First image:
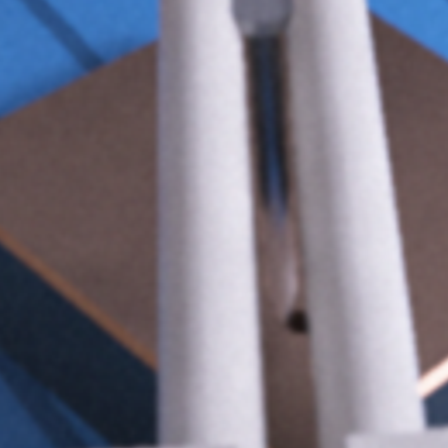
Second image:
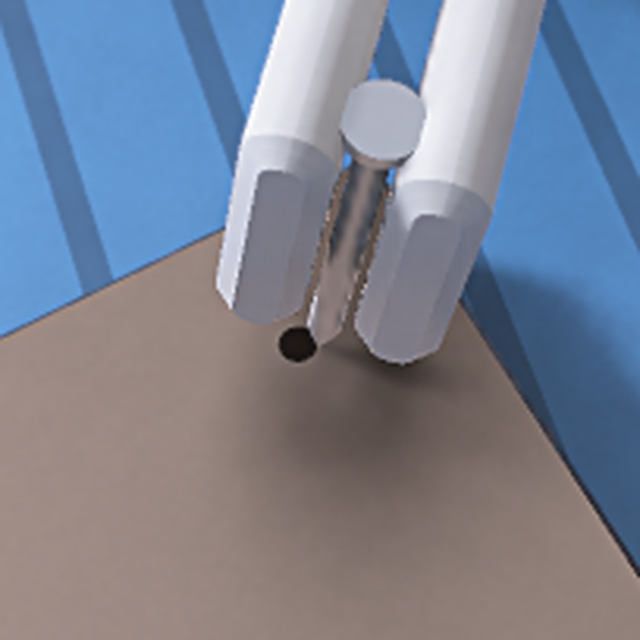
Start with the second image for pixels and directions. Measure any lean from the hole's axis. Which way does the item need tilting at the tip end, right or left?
Right

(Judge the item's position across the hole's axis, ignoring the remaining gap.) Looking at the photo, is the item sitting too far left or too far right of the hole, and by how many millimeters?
Too far right, 1.2 mm

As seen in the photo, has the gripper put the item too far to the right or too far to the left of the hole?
It has put it too far to the right.

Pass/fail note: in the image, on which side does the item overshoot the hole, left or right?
Right

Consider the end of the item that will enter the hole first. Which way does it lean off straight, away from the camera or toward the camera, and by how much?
Away from the camera, 3°
